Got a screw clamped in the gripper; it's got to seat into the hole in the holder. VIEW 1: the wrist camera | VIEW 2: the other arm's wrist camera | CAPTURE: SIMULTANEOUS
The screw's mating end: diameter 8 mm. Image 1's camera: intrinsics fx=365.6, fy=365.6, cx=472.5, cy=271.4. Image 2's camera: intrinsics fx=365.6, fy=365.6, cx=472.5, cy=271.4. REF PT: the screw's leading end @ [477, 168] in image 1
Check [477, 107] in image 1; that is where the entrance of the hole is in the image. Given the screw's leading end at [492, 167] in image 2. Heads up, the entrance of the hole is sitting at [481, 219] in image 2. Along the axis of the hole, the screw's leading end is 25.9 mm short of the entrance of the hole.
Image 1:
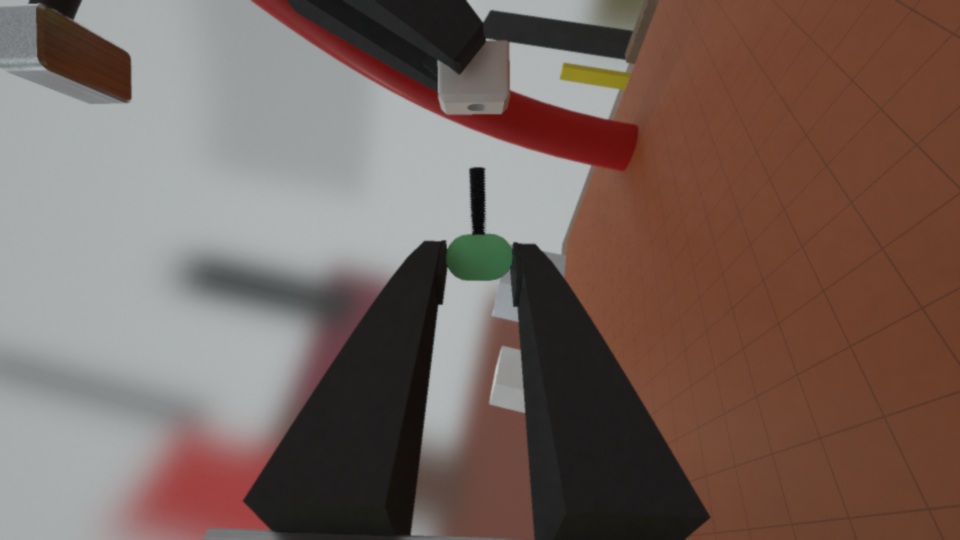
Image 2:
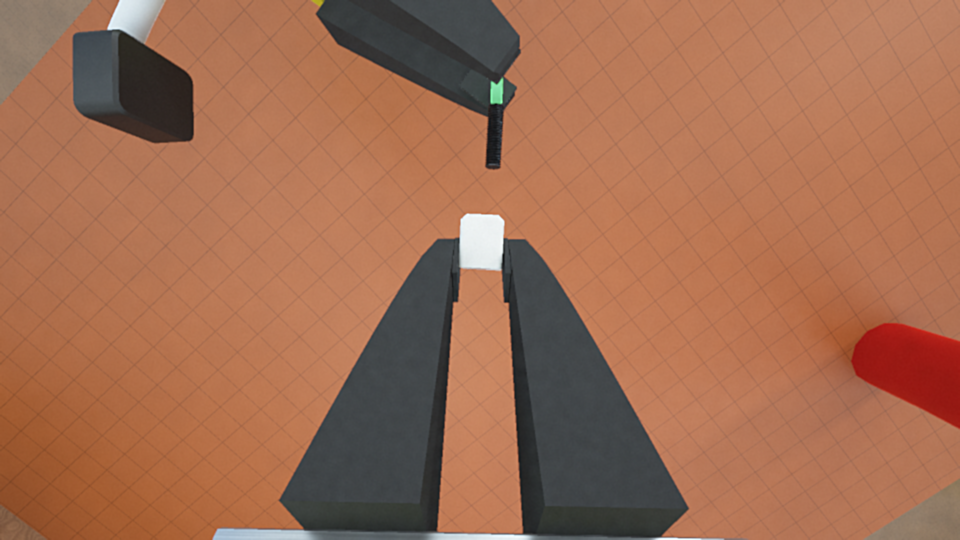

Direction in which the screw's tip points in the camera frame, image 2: [-0.06, 1.00, -0.03]

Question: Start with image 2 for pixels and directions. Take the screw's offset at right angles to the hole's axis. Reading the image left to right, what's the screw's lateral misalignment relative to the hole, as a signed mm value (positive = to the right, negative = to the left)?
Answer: +4.1 mm
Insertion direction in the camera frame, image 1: [-0.01, -1.00, -0.08]
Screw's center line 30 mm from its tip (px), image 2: [496, 107]
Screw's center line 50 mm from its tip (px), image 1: [479, 275]
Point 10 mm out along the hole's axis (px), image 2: [482, 199]
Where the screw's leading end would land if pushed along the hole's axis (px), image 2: [490, 220]
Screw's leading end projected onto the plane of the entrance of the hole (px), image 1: [476, 110]
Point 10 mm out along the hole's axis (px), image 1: [477, 130]

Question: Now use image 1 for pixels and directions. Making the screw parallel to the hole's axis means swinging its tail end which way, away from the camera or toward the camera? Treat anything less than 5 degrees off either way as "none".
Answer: none
